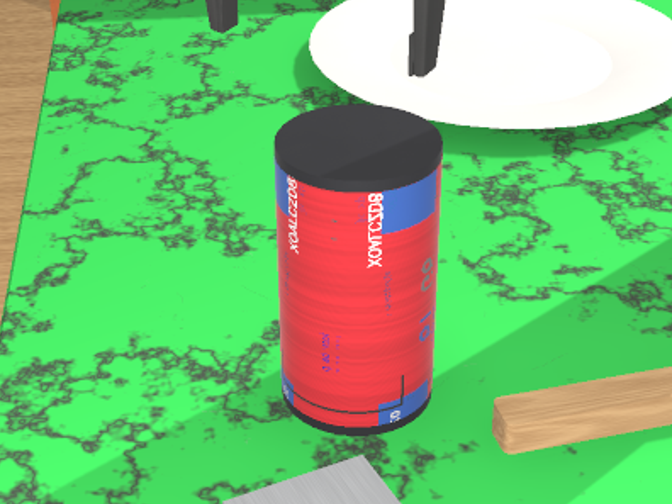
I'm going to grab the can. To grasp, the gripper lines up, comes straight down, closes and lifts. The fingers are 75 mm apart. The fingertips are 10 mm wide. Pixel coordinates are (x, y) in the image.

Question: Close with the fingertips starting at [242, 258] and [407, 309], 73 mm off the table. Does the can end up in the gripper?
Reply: No.
